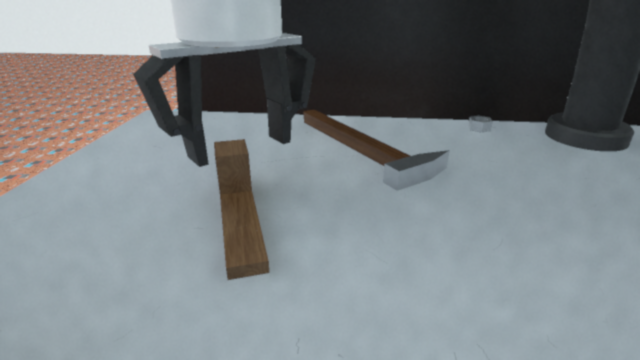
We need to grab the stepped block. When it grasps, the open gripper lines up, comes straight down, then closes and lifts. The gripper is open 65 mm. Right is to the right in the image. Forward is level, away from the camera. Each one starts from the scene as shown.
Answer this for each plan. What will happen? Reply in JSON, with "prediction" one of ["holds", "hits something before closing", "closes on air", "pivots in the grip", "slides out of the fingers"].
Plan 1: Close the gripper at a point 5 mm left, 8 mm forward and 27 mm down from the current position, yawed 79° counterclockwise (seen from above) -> {"prediction": "hits something before closing"}
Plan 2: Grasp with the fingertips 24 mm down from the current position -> {"prediction": "slides out of the fingers"}
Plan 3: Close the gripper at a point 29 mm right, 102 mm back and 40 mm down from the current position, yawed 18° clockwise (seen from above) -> {"prediction": "closes on air"}
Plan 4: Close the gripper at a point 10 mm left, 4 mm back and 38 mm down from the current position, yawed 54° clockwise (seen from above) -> {"prediction": "slides out of the fingers"}
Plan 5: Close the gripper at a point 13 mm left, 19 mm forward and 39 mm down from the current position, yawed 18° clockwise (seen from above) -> {"prediction": "holds"}
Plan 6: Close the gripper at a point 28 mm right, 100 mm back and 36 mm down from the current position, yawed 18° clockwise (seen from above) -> {"prediction": "closes on air"}
